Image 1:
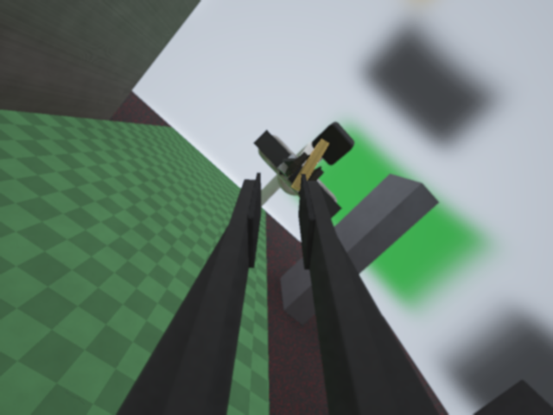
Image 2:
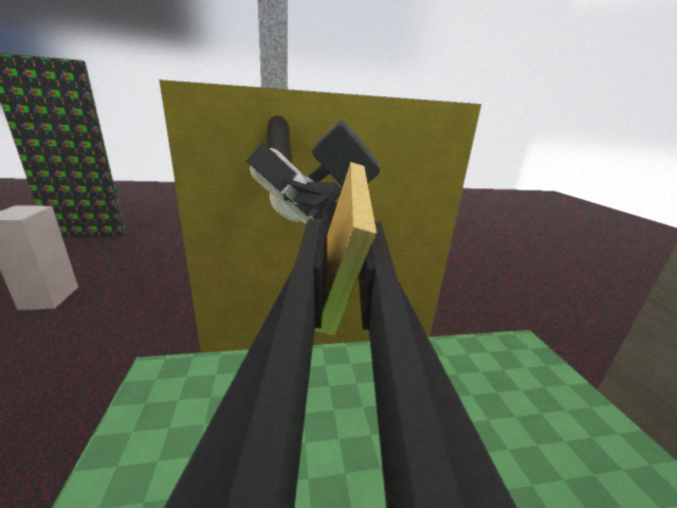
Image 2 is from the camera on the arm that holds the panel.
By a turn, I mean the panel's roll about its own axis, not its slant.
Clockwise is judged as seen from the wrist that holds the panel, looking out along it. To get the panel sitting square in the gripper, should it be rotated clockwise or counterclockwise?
counterclockwise
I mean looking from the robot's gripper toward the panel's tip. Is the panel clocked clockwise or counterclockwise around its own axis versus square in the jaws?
clockwise
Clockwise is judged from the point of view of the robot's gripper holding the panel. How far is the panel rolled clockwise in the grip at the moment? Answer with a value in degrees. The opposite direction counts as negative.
+15
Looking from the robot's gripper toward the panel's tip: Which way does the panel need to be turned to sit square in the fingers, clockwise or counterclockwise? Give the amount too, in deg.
counterclockwise, 15°
